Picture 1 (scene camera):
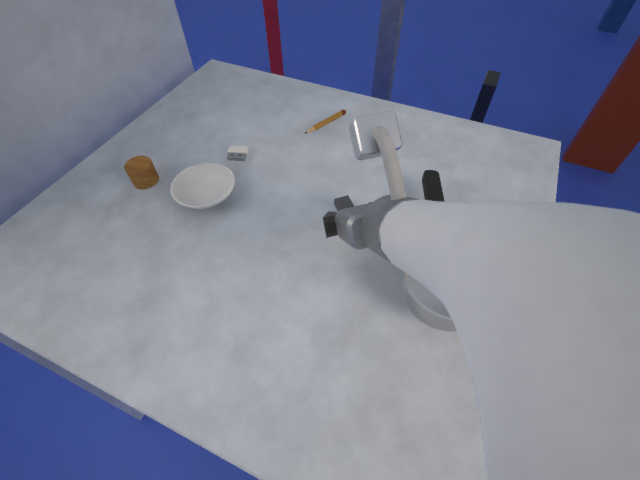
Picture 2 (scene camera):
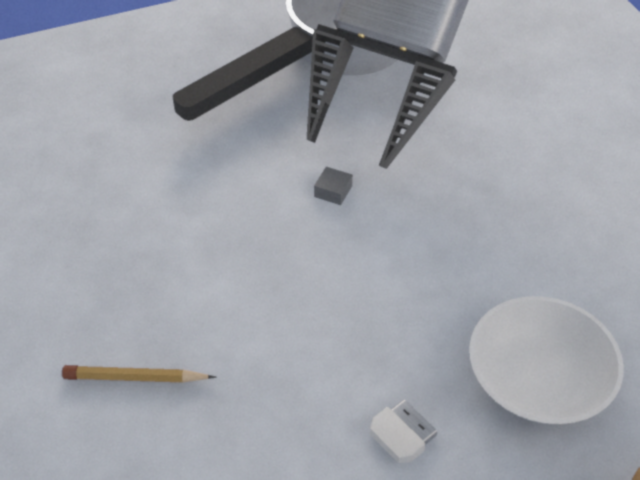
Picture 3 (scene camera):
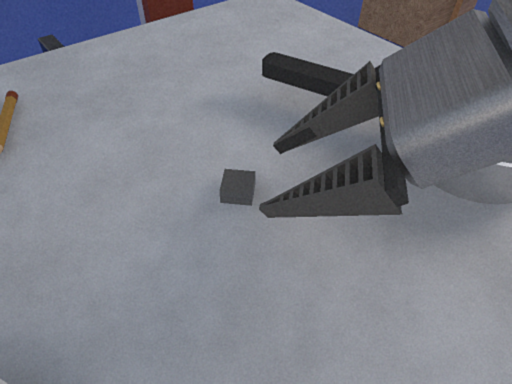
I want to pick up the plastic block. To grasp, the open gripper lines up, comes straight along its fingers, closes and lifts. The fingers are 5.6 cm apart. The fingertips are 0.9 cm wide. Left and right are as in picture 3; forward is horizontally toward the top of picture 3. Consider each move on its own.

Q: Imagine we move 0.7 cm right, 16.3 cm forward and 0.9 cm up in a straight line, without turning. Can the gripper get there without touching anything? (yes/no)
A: no

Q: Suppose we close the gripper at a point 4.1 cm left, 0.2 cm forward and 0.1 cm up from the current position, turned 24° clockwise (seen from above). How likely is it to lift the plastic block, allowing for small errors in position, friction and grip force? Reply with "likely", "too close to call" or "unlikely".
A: unlikely

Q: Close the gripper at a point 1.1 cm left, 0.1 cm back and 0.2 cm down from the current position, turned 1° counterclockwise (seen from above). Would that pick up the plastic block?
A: No.

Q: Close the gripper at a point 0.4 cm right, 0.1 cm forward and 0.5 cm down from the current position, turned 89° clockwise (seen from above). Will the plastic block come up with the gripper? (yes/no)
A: no

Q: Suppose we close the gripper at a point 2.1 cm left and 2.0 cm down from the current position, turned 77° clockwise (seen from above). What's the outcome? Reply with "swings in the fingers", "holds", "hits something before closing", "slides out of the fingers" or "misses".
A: hits something before closing
